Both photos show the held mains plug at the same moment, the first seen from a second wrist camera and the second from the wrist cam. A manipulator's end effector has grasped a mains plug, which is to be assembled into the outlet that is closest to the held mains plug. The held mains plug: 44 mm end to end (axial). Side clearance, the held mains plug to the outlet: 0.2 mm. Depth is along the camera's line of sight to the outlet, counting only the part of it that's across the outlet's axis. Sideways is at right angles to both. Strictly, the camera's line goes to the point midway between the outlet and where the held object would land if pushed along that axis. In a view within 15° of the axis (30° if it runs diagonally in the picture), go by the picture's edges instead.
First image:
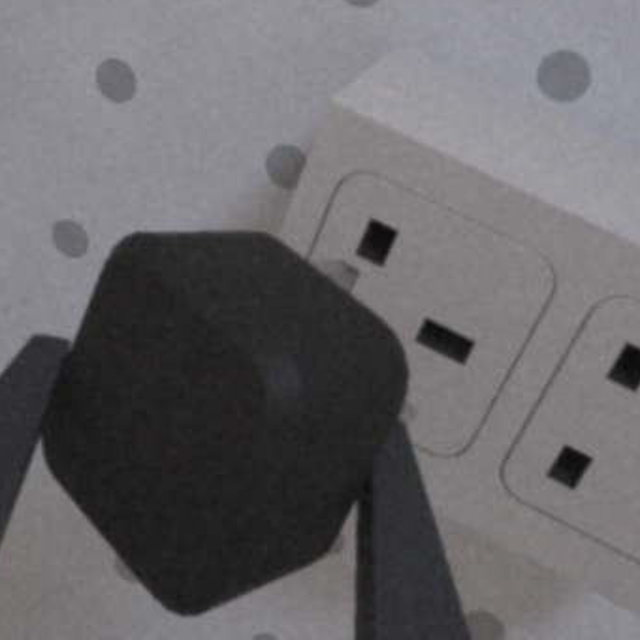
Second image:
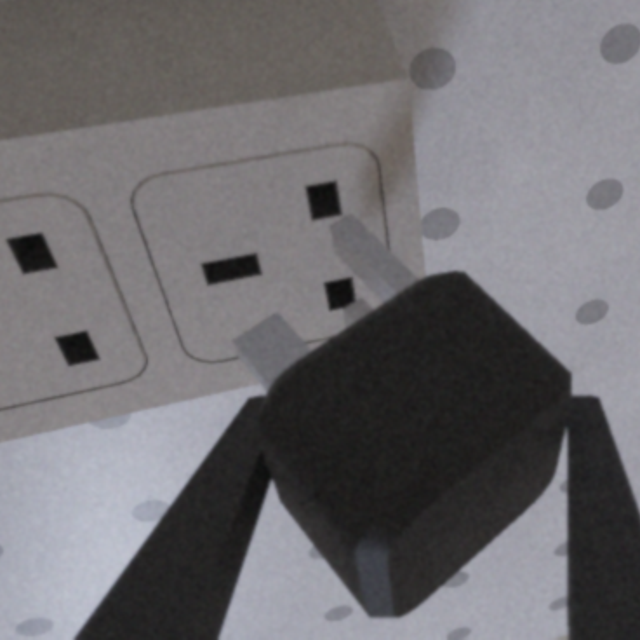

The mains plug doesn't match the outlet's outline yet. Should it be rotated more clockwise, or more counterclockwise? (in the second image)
It should be rotated more clockwise.
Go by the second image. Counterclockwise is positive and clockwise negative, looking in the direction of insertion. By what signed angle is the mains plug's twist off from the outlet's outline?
+1.6°
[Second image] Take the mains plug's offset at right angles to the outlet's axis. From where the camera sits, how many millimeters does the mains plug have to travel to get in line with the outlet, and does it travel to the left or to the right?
2.1 mm, to the left
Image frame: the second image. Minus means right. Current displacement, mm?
-2.1 mm
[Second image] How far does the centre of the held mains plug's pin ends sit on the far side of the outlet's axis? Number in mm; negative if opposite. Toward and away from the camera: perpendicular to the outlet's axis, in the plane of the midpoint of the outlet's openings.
-3.4
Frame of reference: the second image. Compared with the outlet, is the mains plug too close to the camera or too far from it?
Too close
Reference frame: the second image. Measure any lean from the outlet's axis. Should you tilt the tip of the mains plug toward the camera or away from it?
away
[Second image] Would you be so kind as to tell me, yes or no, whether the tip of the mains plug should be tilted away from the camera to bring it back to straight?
Yes
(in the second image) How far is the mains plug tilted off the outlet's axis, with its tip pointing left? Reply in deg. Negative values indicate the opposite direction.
26.5
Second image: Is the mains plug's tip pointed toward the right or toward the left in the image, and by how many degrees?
Toward the left, 26.5°
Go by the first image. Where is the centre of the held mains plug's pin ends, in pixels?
(360, 375)
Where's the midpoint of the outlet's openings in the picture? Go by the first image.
(404, 321)
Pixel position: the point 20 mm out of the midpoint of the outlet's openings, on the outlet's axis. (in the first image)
(372, 382)
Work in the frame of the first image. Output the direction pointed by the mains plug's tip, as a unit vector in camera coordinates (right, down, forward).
[0.61, 0.03, 0.79]
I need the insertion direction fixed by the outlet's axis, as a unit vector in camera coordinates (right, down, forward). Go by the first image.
[0.30, -0.33, 0.89]
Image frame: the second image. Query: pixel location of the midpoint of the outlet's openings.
(277, 260)
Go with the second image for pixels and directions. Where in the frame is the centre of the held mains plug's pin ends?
(297, 305)
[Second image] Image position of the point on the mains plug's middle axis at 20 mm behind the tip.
(374, 390)
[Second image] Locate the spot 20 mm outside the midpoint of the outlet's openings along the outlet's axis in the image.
(289, 344)
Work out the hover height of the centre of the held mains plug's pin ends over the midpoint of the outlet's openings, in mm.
15.1
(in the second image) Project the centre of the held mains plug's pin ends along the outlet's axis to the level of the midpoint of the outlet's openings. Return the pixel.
(287, 243)
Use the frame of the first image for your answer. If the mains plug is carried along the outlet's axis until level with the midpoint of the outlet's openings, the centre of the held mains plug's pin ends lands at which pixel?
(385, 330)
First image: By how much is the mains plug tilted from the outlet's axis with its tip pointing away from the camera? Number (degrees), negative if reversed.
8.9
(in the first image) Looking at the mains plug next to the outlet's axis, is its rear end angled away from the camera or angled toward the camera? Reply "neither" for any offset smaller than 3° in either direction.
Toward
